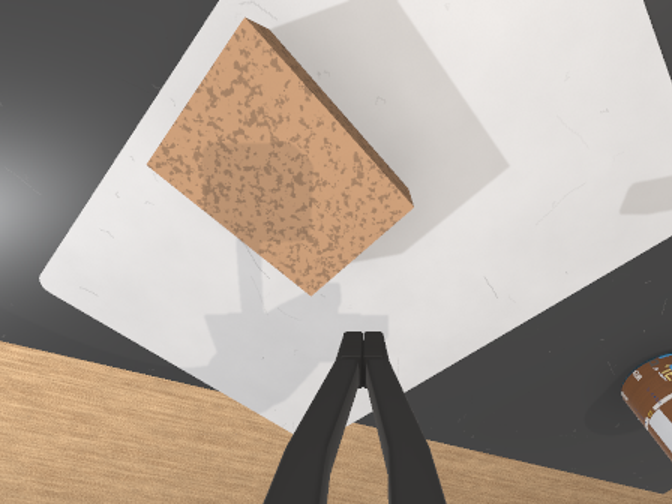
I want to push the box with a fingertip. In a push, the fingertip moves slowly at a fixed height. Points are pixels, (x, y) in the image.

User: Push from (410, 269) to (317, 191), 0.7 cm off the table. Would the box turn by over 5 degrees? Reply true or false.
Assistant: false
